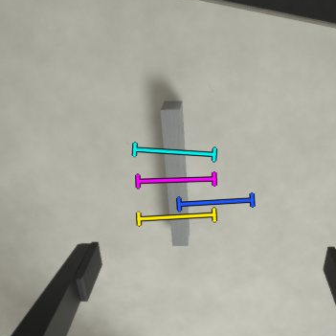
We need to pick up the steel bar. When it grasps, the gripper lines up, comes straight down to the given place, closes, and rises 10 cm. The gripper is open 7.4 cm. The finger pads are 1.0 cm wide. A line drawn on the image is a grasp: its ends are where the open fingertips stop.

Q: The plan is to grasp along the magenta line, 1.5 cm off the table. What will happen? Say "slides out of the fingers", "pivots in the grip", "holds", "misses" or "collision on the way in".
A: holds
